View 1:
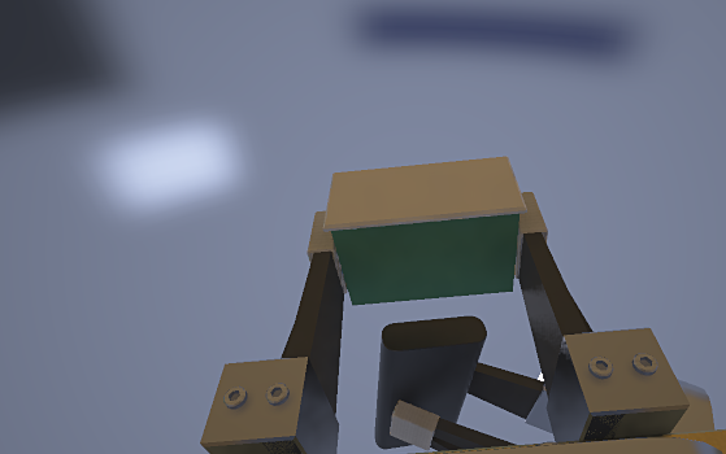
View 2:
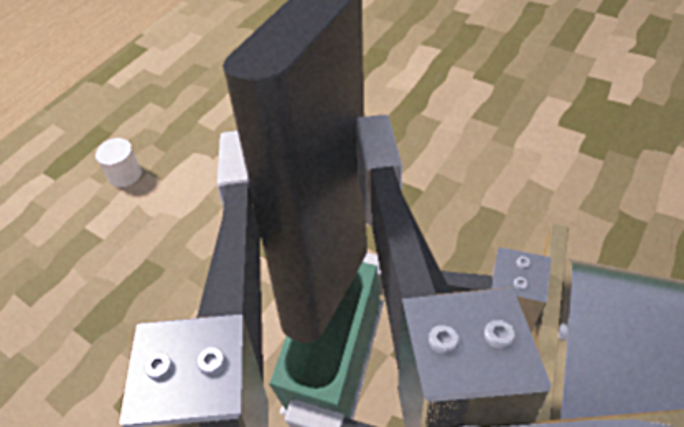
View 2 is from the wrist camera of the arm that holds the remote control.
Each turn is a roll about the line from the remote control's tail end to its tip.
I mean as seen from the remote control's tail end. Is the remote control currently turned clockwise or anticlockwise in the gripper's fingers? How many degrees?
32° clockwise
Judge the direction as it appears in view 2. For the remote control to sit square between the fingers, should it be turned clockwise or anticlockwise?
anticlockwise
